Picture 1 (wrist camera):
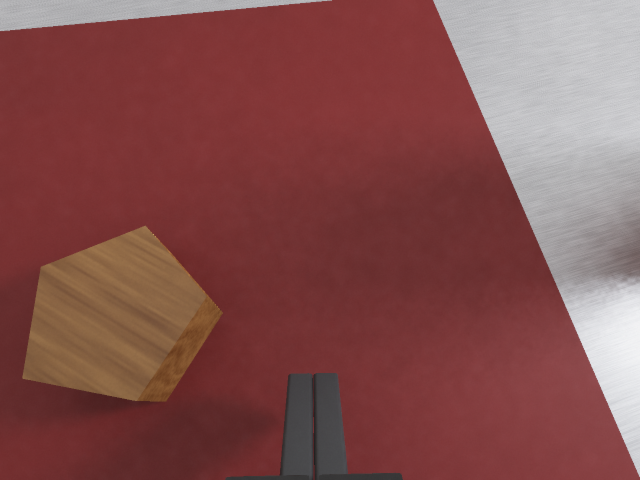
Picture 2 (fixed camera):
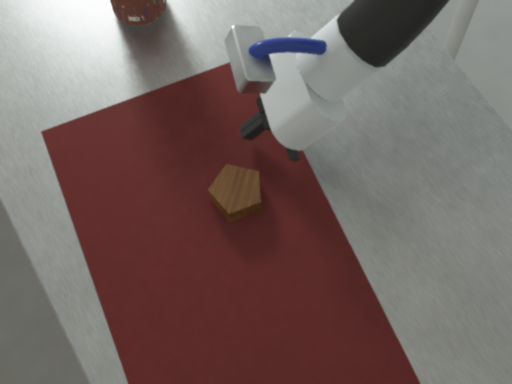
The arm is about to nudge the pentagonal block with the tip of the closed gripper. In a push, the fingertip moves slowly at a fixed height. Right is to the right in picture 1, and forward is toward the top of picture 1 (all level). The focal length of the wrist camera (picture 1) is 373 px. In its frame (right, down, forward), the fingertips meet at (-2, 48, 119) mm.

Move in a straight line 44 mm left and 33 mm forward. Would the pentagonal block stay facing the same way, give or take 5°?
No.

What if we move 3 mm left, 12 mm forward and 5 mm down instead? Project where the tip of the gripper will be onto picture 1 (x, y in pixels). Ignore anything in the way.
(304, 353)

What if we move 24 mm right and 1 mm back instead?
(388, 395)
